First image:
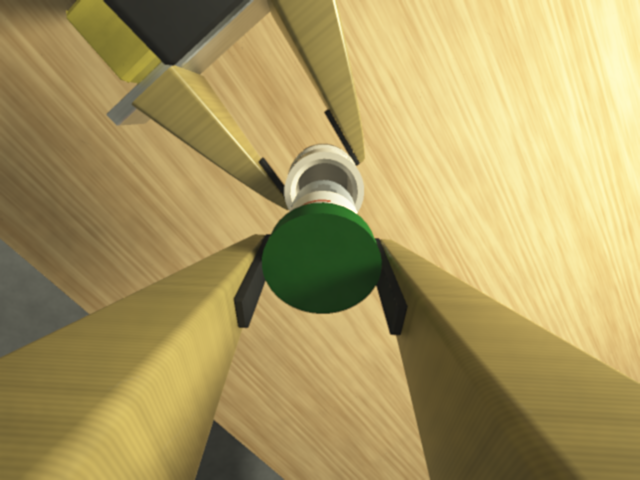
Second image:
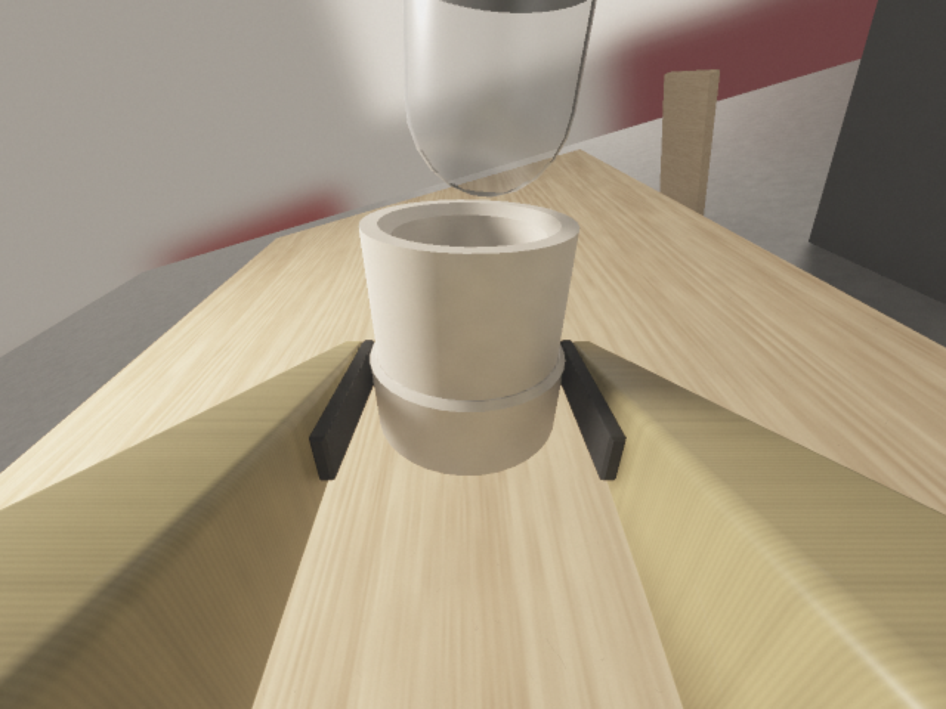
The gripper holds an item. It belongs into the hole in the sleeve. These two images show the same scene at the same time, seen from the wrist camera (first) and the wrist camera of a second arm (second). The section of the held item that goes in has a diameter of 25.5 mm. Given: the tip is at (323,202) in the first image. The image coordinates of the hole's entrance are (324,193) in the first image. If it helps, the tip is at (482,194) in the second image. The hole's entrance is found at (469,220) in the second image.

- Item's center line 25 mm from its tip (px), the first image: (322,225)
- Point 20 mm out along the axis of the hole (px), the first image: (325,206)
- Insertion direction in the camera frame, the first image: [0.00, -0.40, 0.92]
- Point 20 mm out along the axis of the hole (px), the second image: (471,70)
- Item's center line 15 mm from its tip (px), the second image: (491,84)
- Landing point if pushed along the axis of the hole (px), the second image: (481,216)
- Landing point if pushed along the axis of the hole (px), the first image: (323,200)
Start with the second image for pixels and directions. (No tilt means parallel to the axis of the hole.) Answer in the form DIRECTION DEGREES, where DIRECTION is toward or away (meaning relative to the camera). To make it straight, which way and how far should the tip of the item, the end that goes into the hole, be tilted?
away 2
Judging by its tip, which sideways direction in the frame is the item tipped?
Left
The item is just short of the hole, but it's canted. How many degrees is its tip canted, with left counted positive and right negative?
+4°
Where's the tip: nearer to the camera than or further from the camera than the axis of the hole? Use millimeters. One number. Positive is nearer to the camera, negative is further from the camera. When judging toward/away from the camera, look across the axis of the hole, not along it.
-2.5
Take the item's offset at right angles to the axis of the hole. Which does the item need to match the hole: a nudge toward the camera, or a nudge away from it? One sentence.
It needs a nudge toward the camera.
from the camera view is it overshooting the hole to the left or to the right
to the right
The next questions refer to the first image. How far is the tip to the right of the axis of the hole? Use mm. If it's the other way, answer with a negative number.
-0.4
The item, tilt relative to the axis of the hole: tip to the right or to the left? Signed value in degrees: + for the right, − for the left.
+2
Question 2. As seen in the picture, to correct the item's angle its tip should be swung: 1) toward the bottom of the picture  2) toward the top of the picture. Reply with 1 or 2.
1
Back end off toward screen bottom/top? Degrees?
Toward screen bottom, 3°
